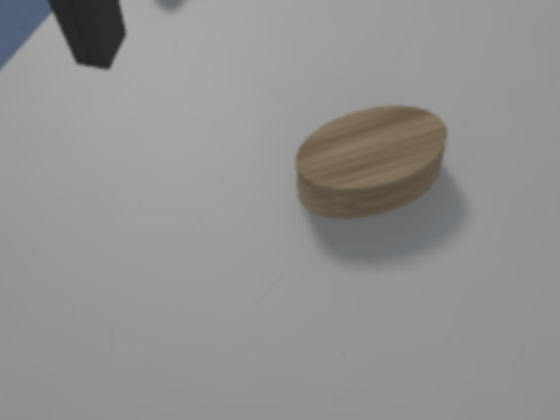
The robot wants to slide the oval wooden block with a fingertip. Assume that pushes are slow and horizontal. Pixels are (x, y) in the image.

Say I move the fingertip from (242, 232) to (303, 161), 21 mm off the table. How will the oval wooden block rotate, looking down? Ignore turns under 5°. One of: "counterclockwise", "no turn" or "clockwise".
clockwise
